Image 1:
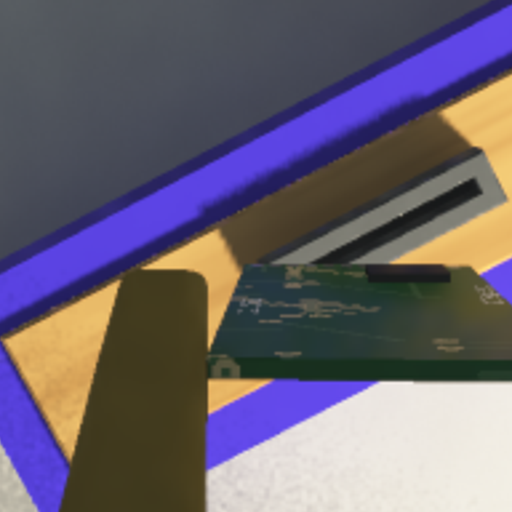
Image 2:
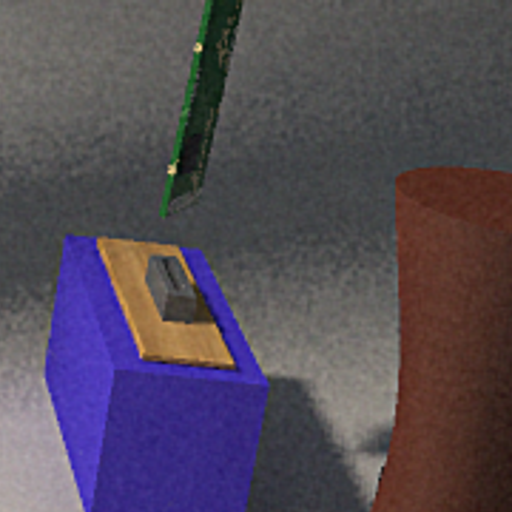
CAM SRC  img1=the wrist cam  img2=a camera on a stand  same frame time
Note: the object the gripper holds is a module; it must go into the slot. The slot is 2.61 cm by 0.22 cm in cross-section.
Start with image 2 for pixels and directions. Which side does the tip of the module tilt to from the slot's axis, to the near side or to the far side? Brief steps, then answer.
If it were straight, the module would be seen about 75° from end-on
It's seen about 78° from end-on
Its back end leans 78 - 75 = 3° to the far side, so its tip points to the near side
So: Near side
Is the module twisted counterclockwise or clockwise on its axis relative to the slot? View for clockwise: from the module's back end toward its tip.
Clockwise
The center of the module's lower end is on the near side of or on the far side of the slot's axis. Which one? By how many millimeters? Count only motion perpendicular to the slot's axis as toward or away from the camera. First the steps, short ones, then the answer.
Tip at [178, 209], slot at [173, 274]
Gap along the axis ≈ 14.4 mm
Pushed straight in, it lands at [168, 267]
Its miss has a component of 6.1 px to the far side
Scale that way ≈ 1.17 px/mm
Offset = 6.1 / 1.17 = 5.2 mm
So: Far side, 5.2 mm
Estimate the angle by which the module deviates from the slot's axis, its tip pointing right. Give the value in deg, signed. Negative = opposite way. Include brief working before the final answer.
Tip at [178, 209]
30 mm back along its center line: [206, 86]
If it were straight, that would be at [200, 86]
The difference has a component of 5.7 px right
At about 4.25 px/mm, that's 5.7 / 4.25 = 1.3 mm
Its back end leans asin(1.3 / 30) = 2° that way, so its tip points left
So: -2
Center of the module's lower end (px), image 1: [356, 271]
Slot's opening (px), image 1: [383, 233]
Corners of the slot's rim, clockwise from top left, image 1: [286, 275], [474, 177], [481, 192], [294, 290]
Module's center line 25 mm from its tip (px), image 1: [364, 297]
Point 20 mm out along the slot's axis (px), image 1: [403, 253]
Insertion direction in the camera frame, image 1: [0.00, -0.12, 0.99]
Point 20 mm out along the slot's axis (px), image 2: [187, 193]
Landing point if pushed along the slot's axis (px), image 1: [345, 255]
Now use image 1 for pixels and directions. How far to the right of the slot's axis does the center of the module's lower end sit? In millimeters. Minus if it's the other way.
-4.7
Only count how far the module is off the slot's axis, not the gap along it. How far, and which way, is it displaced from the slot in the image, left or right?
4.7 mm left
